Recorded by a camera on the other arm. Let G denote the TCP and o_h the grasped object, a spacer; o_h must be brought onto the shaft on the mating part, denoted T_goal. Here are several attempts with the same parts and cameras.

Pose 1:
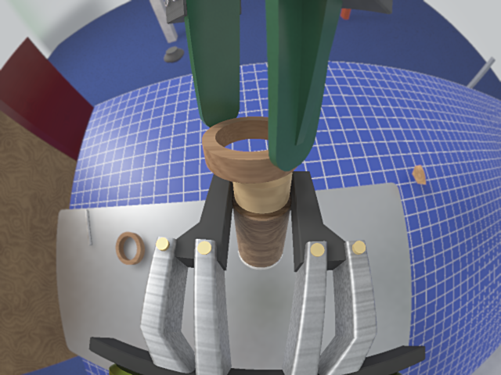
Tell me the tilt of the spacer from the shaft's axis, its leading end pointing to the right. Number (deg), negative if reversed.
0.5
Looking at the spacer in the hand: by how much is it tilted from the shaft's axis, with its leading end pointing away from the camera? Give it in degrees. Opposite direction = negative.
-0.6
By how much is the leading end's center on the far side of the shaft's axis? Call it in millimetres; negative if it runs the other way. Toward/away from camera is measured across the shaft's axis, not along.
-1
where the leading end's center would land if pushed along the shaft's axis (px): (253, 166)

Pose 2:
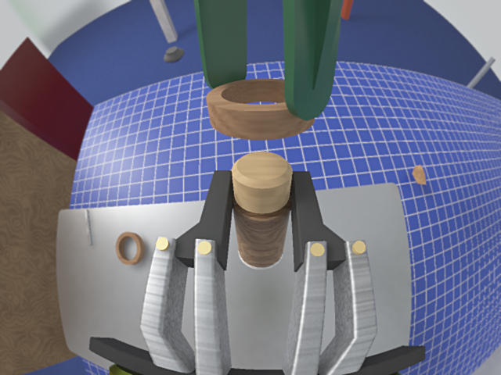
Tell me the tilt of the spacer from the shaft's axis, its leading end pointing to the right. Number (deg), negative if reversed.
1.4
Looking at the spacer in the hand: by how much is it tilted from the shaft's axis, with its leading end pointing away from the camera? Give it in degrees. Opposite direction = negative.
3.5
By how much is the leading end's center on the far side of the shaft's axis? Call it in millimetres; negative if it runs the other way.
0
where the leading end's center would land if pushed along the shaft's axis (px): (262, 164)

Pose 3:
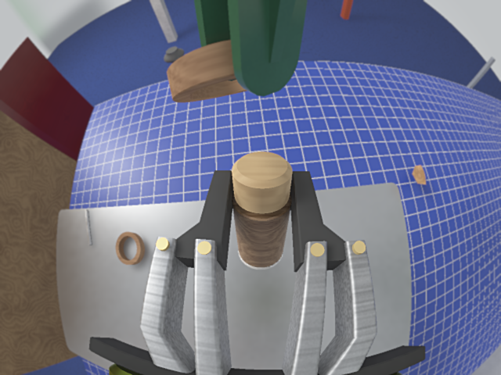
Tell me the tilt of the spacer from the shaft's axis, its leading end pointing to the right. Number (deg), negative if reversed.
9.8
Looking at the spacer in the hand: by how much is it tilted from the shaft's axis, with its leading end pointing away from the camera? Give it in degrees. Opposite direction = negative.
-20.4
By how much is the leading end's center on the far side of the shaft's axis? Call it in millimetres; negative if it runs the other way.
-4
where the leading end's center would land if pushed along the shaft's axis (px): (237, 170)

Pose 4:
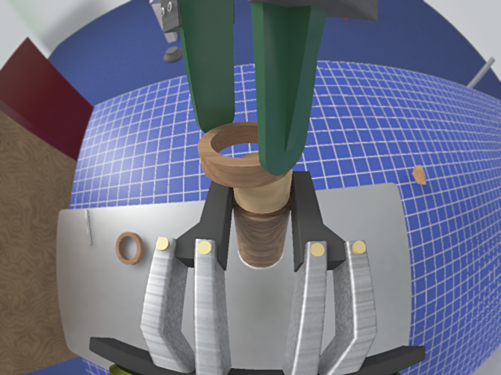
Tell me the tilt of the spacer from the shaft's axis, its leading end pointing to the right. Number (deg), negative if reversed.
0.0
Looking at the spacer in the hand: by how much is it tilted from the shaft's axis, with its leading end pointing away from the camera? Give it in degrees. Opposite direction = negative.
0.0
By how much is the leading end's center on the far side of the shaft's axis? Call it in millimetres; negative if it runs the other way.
1
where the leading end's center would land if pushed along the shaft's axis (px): (247, 163)

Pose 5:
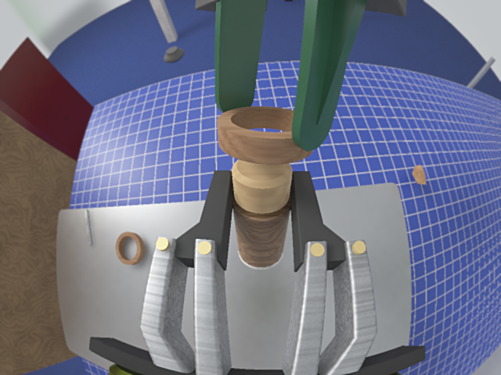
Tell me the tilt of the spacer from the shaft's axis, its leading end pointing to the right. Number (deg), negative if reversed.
-2.3
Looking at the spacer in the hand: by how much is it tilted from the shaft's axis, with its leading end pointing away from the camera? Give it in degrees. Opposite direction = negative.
-3.2
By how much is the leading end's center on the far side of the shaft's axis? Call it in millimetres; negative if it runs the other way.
1
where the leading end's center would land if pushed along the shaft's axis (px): (266, 162)

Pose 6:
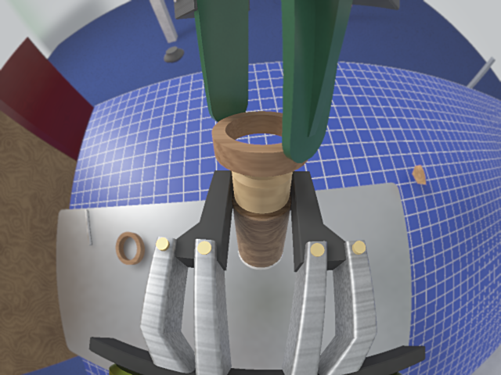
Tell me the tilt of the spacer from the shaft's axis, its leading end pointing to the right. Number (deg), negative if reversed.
0.0
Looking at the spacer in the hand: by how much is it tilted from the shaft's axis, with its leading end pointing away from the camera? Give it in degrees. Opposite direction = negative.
0.0
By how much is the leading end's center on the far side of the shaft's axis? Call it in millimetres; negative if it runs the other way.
0
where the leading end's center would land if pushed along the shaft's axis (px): (262, 164)

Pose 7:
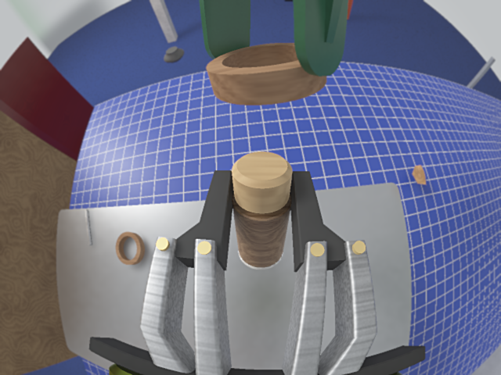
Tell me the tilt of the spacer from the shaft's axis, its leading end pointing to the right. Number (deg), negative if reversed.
7.7
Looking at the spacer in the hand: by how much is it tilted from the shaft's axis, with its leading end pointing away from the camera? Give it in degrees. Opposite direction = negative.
10.5
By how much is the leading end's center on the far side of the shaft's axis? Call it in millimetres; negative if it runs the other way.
-1
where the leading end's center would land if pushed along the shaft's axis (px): (267, 165)
